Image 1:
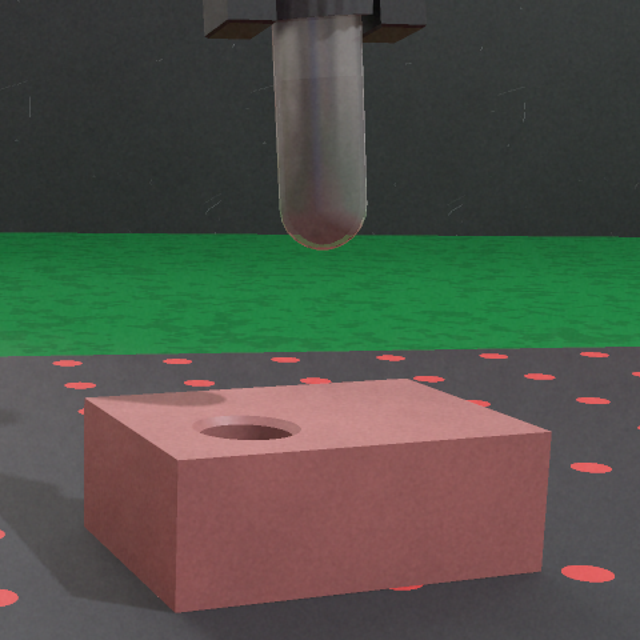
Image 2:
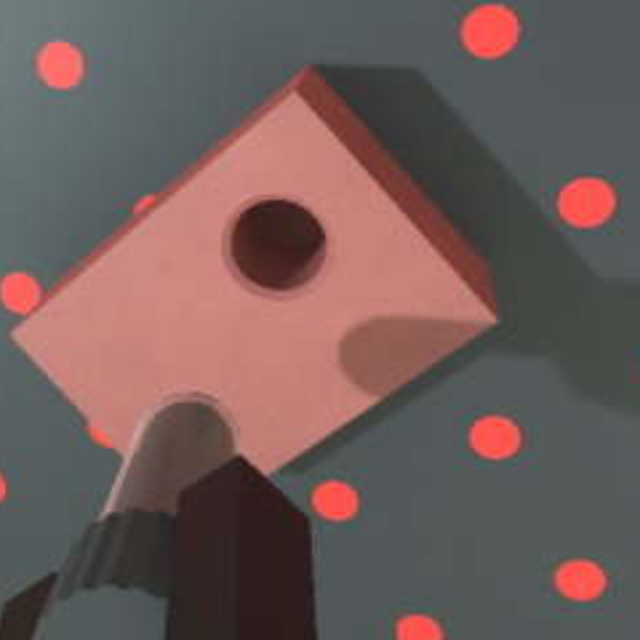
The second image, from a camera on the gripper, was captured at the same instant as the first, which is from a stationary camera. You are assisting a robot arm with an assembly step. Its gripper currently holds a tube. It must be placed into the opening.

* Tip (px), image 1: x=324, y=248
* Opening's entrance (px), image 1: x=246, y=427
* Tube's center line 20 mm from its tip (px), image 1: x=319, y=110
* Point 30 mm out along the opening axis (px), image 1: x=252, y=217
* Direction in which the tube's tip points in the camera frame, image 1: [0.07, 0.97, 0.22]
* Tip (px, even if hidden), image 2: x=195, y=422
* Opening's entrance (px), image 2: x=277, y=248
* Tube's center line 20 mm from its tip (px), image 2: x=170, y=510
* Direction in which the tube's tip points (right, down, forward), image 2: [0.19, -0.27, 0.94]
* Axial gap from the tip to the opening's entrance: 24.6 mm
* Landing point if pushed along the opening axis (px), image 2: x=229, y=338
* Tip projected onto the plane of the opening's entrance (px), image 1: x=318, y=412
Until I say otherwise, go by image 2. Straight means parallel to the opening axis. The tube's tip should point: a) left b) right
b
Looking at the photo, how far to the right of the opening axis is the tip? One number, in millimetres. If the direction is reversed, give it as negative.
-1.7
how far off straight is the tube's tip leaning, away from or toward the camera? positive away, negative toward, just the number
+4°
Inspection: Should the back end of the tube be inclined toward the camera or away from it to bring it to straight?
The back end should be inclined 4° away from the camera.
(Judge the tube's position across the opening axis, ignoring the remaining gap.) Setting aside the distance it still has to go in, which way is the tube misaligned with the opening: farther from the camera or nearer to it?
Farther
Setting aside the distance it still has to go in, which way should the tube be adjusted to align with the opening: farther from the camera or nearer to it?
Nearer
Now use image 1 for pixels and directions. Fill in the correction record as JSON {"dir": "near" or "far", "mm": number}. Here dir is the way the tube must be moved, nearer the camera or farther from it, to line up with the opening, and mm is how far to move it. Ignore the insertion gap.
{"dir": "near", "mm": 11.7}
